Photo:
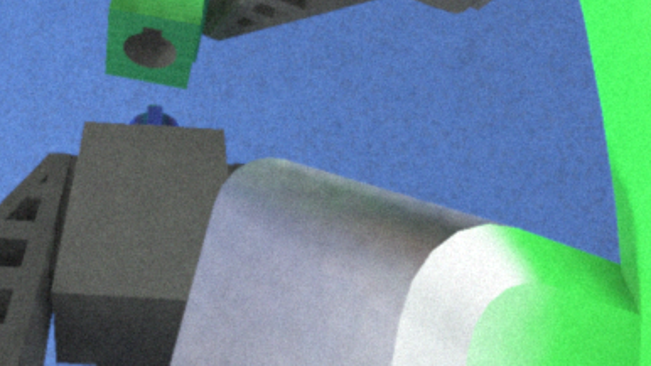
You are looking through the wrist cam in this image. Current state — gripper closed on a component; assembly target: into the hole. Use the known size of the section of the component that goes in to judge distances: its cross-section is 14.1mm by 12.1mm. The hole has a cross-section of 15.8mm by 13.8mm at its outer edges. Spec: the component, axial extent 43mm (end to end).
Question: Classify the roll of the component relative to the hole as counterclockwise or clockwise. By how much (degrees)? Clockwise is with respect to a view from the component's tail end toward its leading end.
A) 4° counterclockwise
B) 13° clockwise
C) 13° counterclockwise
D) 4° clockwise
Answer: A
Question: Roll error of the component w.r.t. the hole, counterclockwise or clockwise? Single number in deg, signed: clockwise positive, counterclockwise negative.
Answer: -4
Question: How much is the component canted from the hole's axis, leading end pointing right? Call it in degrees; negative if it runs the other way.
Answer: -5
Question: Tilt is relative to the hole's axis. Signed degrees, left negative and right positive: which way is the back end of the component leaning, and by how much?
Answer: +5°
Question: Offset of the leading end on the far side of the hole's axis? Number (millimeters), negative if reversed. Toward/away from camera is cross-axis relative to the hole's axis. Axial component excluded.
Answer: -2.3
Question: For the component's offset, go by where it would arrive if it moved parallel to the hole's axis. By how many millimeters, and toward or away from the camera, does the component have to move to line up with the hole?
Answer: 2.3 mm away from the camera.
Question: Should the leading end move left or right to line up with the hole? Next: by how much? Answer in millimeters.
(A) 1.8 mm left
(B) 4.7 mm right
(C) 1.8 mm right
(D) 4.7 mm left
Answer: D
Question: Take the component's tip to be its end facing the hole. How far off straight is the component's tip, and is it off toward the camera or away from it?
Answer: 13°, away from the camera
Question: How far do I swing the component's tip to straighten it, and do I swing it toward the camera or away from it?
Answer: 13°, toward the camera
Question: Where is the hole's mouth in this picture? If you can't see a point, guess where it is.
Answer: [149, 51]
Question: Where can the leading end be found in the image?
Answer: [154, 130]
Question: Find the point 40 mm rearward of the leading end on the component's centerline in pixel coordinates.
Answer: [144, 314]
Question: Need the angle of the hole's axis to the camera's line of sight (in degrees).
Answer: 51°
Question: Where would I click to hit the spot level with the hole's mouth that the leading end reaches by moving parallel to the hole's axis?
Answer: [169, 49]
